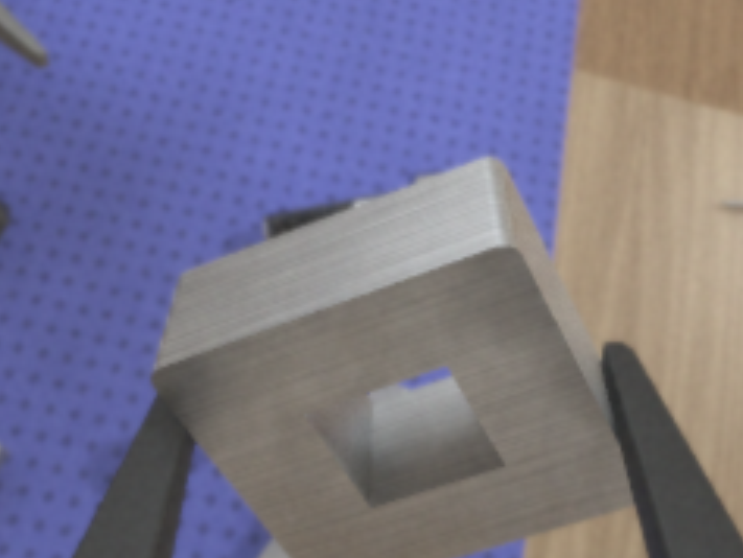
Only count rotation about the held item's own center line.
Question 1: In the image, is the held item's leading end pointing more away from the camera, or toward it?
Away
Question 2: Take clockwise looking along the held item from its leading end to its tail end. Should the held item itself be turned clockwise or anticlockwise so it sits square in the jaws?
Anticlockwise
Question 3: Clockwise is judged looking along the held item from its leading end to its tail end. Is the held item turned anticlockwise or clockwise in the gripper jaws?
Clockwise
